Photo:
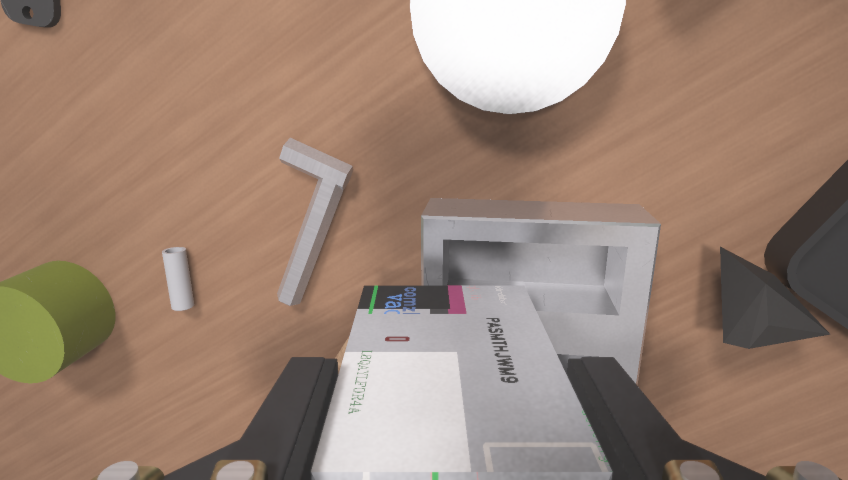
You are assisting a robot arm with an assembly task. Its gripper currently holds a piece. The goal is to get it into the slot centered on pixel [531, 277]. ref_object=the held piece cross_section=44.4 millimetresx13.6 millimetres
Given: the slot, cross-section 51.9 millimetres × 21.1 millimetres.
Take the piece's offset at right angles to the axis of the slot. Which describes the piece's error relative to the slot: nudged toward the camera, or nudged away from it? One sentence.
It's nudged away from the camera.
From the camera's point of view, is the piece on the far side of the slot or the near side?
The far side
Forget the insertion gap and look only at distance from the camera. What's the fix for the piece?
Move it toward the camera.
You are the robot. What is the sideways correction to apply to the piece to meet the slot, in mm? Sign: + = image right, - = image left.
+25 mm
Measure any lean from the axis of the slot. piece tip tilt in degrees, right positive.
-8
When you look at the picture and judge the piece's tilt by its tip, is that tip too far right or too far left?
The tip is too far left.
